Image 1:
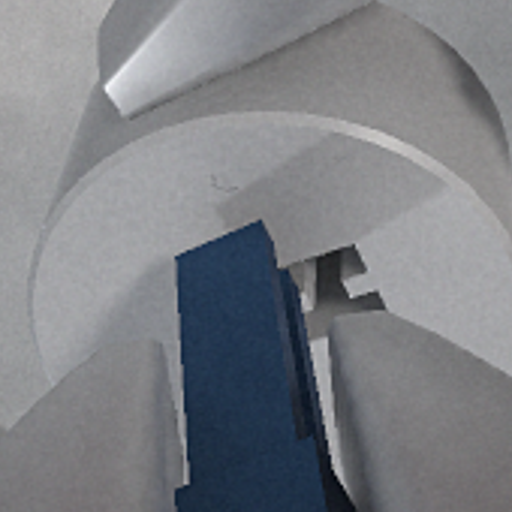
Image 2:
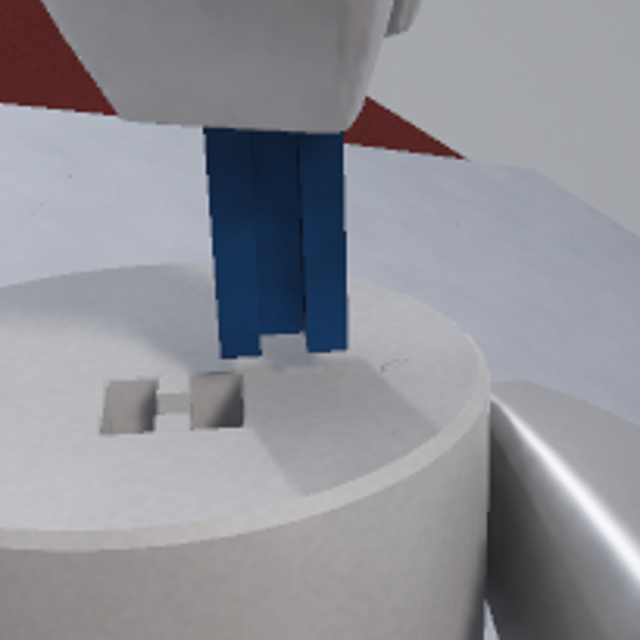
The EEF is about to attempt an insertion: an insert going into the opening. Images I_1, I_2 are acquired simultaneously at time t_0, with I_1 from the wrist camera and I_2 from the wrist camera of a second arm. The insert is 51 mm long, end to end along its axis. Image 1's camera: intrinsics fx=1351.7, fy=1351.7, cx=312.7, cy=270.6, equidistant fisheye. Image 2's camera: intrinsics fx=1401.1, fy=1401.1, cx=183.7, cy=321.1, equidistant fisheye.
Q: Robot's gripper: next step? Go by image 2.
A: Tilt the insert's rear end 9.7° further from the camera, pivoting on its tip. Move the insert 9 mm to the left and 6 mm nearer to the camera. Then push it straight in.

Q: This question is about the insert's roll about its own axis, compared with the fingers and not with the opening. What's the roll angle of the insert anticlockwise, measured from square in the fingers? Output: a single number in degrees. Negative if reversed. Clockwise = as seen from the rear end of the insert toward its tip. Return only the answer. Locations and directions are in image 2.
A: 18.8
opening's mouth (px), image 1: [327, 296]
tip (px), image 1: [237, 271]
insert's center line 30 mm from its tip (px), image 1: [262, 468]
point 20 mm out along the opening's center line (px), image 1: [319, 427]
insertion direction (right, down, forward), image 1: [0.04, -0.60, 0.80]
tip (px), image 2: [281, 324]
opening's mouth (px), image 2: [172, 401]
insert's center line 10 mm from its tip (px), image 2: [275, 206]
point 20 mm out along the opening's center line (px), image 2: [150, 135]
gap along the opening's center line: 3 mm
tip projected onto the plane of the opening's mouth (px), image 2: [283, 363]
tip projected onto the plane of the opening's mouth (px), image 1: [240, 253]
